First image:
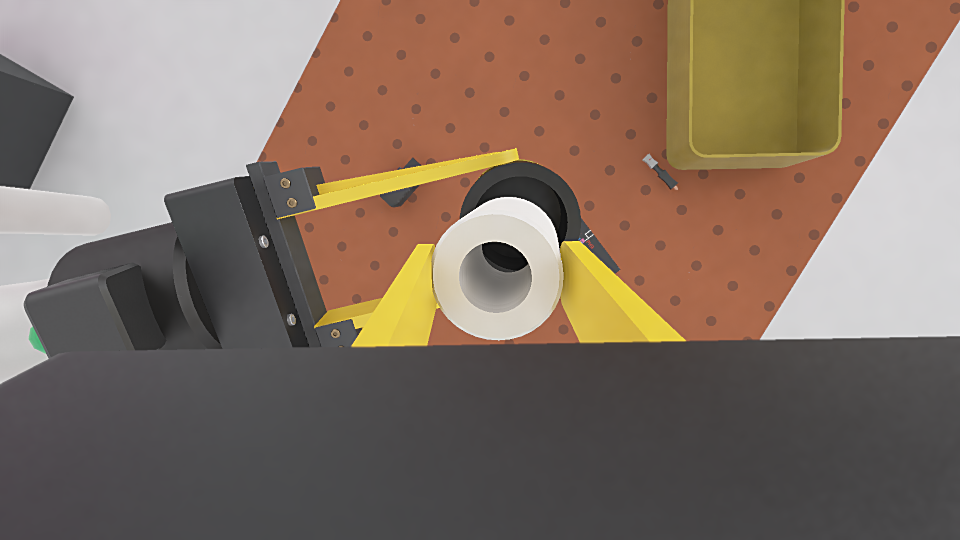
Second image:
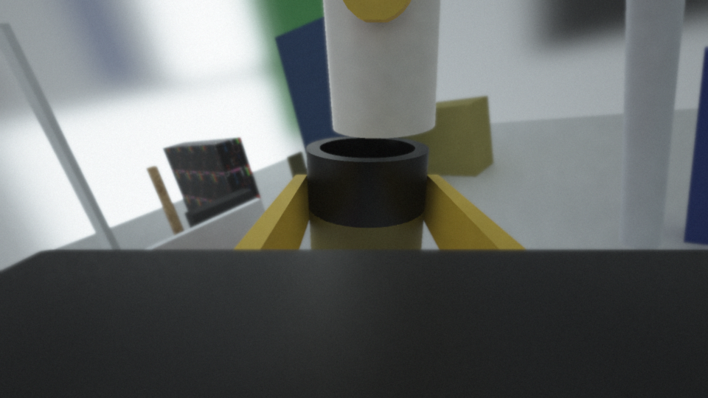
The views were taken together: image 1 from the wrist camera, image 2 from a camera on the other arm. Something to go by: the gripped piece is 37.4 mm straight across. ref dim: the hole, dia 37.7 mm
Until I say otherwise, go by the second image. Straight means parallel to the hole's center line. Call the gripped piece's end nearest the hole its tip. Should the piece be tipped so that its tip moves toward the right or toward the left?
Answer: Its tip should move toward the left.
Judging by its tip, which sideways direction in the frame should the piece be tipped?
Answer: Left
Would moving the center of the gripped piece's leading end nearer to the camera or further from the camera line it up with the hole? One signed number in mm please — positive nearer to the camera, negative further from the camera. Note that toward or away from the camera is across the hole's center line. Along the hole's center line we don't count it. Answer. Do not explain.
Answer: -6
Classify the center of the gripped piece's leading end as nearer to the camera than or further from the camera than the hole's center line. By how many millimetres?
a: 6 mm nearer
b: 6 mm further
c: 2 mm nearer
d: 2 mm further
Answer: a
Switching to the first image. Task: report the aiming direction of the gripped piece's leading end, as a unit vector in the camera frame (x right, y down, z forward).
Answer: [0.13, -0.22, 0.97]
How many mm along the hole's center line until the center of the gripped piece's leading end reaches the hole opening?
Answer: 9 mm
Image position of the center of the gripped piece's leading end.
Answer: [508, 246]
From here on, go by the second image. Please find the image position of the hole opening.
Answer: [367, 146]
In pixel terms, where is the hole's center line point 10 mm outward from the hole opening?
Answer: [367, 121]
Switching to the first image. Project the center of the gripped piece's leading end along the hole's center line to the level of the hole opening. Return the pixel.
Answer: [507, 241]
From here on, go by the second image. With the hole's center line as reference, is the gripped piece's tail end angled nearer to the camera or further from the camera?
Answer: nearer
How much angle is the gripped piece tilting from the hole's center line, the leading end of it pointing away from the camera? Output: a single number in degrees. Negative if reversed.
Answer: 4
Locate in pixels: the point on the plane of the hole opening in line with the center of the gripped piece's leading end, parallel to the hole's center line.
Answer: [382, 150]
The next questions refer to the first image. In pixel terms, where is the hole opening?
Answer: [519, 224]
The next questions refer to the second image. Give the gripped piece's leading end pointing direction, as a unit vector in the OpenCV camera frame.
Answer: [0.05, 0.91, 0.42]
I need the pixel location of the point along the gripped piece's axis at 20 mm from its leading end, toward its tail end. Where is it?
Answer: [382, 67]
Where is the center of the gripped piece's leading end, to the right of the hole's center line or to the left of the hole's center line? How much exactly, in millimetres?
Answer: 6 mm right
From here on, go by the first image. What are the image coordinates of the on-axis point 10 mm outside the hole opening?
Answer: [520, 228]
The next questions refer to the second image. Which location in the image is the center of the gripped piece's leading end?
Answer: [383, 124]
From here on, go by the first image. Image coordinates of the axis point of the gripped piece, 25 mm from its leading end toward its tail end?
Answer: [502, 259]
